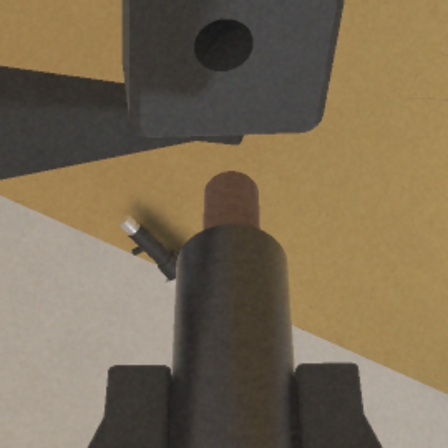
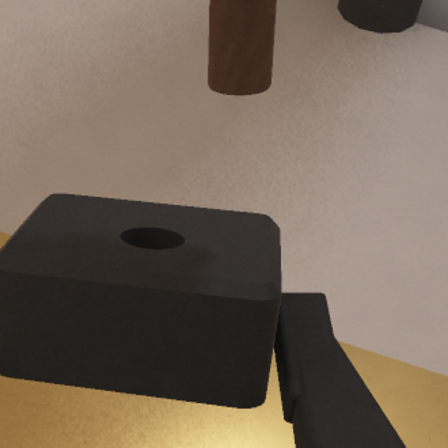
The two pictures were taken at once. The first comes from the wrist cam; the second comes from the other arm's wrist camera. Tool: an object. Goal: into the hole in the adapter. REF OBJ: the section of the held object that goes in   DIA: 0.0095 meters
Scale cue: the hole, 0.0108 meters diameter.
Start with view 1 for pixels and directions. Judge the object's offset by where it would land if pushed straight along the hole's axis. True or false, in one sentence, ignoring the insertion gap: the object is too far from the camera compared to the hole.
True, it is too far from the camera.
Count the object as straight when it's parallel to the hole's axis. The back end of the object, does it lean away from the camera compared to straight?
No
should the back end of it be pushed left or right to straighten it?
right
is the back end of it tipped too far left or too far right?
left
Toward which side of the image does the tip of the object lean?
Right
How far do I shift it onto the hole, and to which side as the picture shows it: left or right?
4.2 mm to the right
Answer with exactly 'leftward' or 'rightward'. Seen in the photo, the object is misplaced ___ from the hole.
leftward
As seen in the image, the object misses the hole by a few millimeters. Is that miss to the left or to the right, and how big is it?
To the left, 4.2 mm
